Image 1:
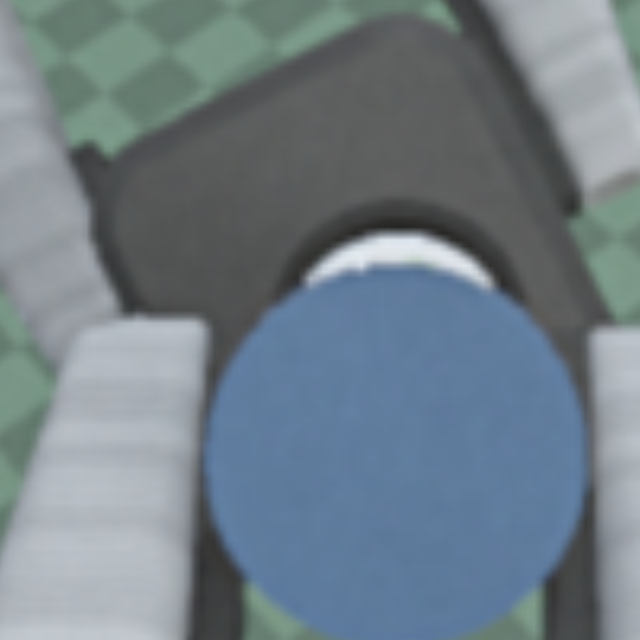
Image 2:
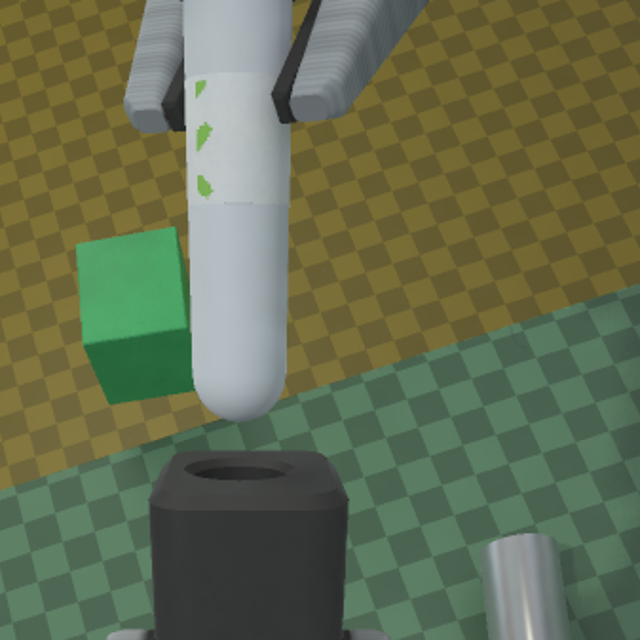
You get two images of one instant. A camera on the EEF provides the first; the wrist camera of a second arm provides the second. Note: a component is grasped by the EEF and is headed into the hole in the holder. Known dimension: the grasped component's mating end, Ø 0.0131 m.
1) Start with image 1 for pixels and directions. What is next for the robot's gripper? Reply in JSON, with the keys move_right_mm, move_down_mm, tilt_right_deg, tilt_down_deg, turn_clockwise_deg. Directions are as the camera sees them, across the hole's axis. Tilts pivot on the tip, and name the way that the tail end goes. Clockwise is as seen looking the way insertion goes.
{"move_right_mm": 0.0, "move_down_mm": 0.0, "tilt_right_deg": 0, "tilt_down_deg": 0, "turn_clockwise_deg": 0}
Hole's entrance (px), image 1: [399, 330]
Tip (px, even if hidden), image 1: [398, 340]
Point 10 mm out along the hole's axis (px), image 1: [398, 345]
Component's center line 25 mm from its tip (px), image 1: [397, 384]
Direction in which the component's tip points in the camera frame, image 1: [0.01, -0.15, 0.99]
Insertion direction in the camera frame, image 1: [0.01, -0.15, 0.99]
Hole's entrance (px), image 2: [239, 468]
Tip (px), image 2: [239, 420]
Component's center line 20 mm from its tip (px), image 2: [238, 265]
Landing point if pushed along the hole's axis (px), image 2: [239, 468]
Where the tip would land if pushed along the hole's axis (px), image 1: [399, 330]
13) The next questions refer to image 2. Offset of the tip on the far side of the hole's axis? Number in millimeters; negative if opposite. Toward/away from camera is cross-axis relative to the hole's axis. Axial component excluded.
0.0
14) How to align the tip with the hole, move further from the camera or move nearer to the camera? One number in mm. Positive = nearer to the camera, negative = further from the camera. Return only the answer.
0.0
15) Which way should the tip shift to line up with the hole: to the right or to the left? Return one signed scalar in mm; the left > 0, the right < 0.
0.0
